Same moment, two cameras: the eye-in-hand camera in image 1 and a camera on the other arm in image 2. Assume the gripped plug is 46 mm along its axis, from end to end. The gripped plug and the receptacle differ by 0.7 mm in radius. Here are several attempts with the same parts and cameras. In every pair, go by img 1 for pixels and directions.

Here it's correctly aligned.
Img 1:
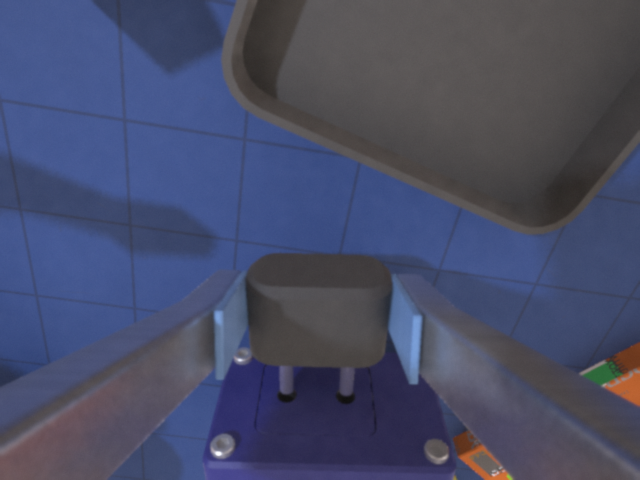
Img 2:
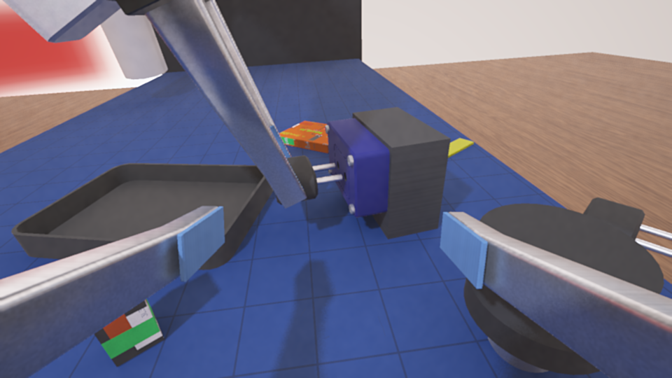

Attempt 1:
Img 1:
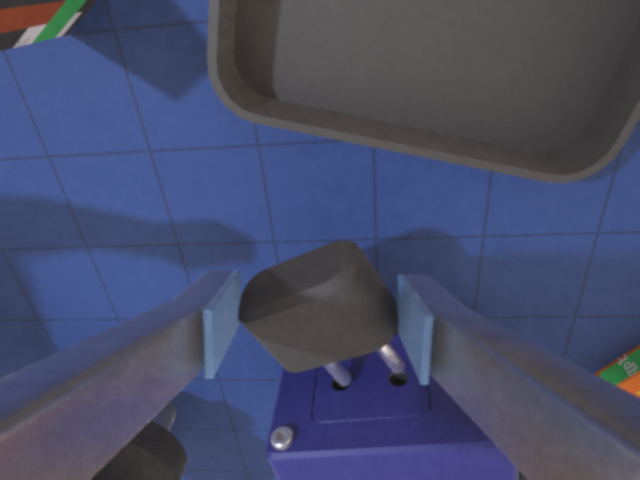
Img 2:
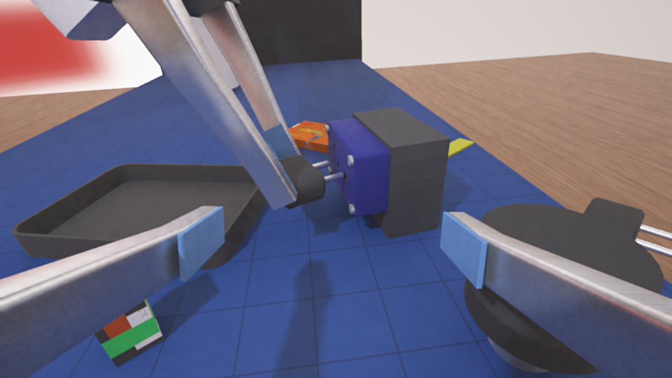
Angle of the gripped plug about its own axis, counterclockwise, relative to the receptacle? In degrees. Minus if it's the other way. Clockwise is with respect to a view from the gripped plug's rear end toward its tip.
-5

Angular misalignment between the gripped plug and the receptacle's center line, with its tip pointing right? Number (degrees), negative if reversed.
19

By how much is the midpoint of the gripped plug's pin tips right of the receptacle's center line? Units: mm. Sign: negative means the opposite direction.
1

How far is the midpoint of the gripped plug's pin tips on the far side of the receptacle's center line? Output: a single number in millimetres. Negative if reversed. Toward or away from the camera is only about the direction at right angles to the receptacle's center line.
-2
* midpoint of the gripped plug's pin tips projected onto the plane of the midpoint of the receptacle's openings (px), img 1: (374,383)
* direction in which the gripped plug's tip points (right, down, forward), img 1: [0.53, 0.72, 0.46]

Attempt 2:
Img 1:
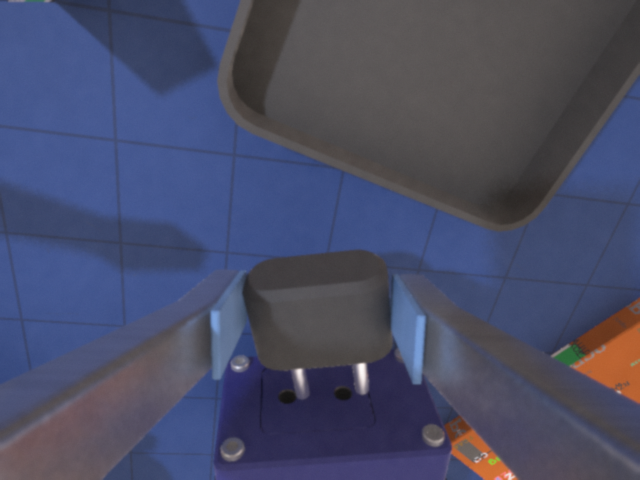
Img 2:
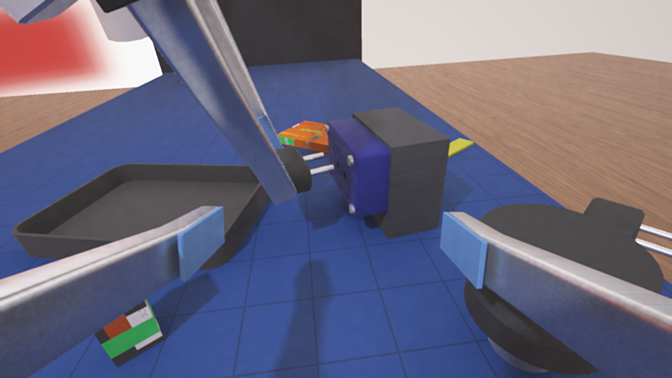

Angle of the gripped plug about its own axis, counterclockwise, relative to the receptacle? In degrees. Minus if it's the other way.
-6

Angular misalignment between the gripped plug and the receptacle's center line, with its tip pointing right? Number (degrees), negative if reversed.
8

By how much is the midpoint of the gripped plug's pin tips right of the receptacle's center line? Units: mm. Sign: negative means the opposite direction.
6

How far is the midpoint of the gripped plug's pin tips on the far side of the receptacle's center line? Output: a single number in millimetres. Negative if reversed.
-6
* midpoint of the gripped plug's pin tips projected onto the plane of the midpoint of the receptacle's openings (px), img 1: (331,410)
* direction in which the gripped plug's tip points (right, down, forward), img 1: [0.13, 0.88, 0.46]

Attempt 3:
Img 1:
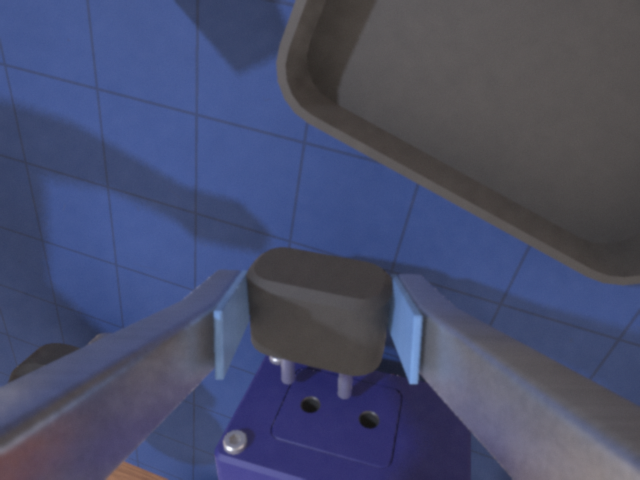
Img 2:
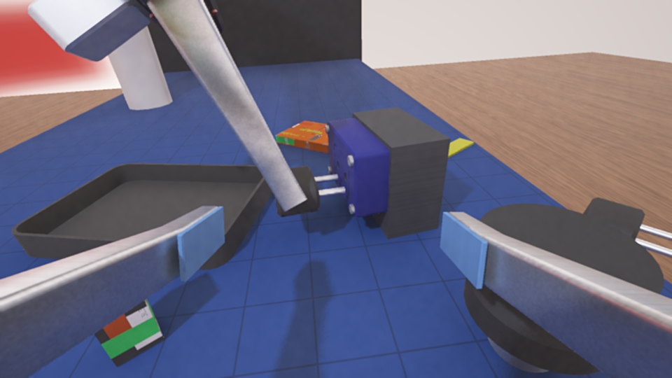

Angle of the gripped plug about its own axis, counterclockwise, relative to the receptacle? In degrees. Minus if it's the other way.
0

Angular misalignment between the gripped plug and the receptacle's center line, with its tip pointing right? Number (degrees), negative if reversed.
0

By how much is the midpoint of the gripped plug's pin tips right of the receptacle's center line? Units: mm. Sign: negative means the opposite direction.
-8

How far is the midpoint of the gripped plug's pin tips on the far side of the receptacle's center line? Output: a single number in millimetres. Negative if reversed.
7
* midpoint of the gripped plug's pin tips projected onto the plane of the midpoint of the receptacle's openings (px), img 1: (315,393)
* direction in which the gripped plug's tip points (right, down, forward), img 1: [-0.02, 0.85, 0.53]

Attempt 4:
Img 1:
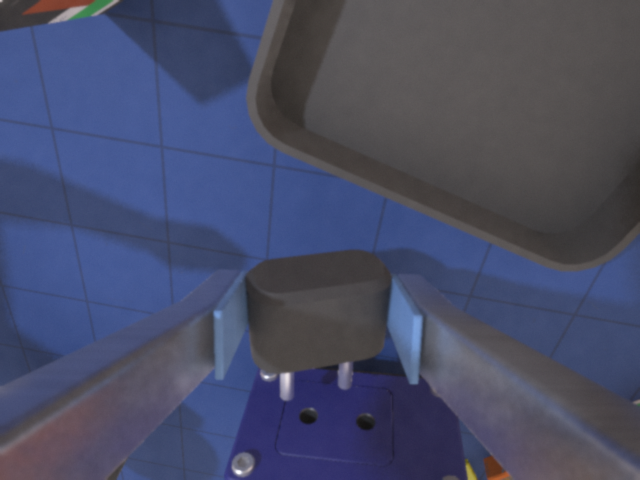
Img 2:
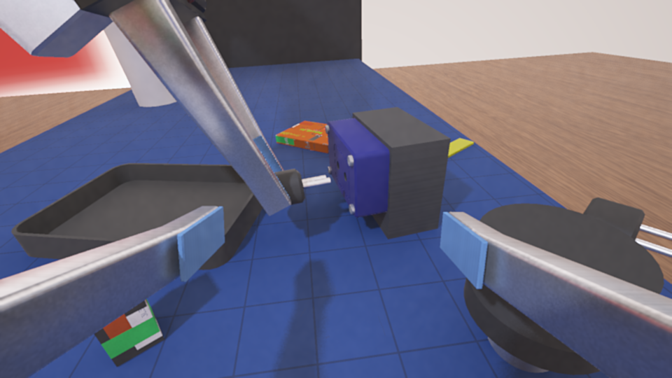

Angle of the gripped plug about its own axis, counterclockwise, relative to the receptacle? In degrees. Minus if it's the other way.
22

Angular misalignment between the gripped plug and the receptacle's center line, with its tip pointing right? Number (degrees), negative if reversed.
-2

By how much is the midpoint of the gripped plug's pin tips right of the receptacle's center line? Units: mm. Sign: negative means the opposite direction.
-7

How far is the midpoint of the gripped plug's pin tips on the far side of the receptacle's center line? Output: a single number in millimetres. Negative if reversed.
2
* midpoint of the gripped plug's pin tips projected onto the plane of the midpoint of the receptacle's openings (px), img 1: (317,413)
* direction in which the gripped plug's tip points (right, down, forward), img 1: [-0.02, 0.87, 0.49]
